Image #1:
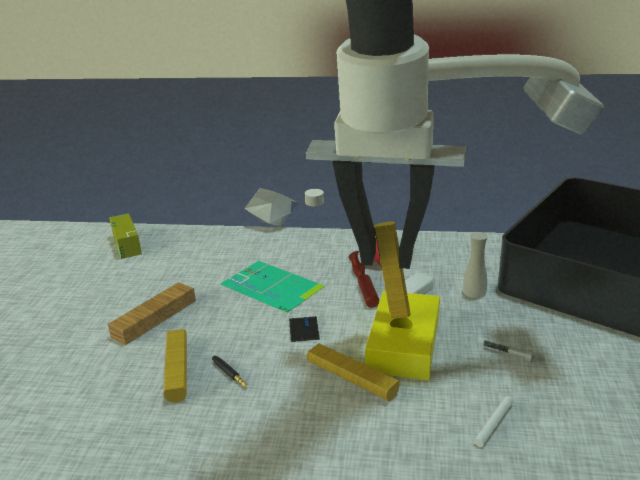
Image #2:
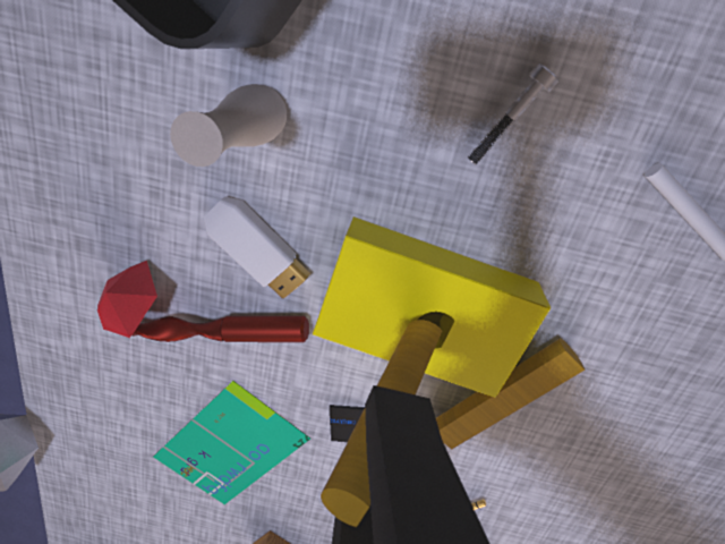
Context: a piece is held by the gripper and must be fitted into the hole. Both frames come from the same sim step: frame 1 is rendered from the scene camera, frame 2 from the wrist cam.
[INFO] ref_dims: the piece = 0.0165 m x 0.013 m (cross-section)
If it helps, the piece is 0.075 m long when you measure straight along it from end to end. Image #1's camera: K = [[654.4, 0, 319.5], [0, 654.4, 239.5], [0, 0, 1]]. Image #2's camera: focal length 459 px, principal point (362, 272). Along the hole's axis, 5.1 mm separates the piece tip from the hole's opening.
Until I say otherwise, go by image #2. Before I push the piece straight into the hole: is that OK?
No. Tilt the piece's back end 17 degrees right and 6 degrees to the near side, pivoting on its leading end. Shift the piece 4.3 mm right. Then guide it straight in.
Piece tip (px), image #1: (400, 315)
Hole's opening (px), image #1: (401, 324)
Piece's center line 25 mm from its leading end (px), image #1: (395, 285)
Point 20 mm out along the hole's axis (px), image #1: (401, 302)
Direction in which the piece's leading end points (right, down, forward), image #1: [0.19, 0.96, 0.20]
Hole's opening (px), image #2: (435, 330)
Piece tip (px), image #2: (425, 336)
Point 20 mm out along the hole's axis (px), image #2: (437, 360)
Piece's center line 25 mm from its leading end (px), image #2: (405, 380)
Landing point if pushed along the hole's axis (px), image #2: (425, 329)
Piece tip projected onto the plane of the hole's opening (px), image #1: (400, 321)
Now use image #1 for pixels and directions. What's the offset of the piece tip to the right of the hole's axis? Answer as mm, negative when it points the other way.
-0.9
